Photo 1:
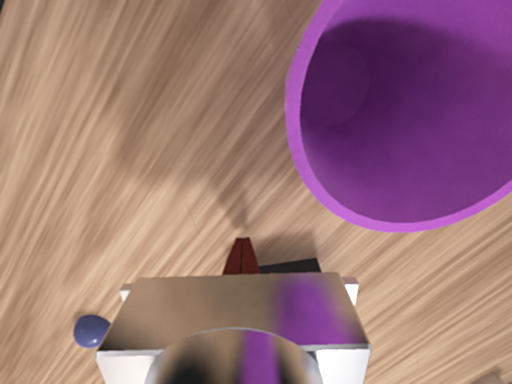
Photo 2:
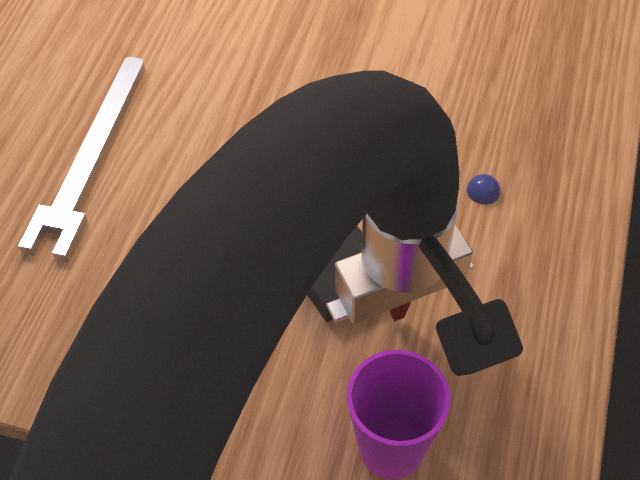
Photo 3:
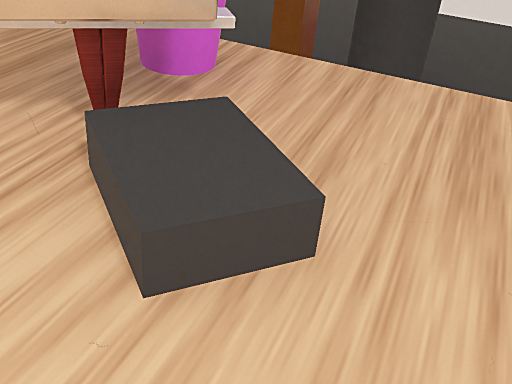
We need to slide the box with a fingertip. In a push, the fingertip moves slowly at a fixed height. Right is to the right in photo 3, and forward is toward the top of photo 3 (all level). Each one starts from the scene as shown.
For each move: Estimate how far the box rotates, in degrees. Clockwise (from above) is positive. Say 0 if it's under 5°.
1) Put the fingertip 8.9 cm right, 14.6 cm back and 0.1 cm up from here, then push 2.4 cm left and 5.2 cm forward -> 0
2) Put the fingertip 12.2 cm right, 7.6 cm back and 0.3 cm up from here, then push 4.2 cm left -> 13
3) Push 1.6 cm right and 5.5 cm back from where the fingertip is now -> -15
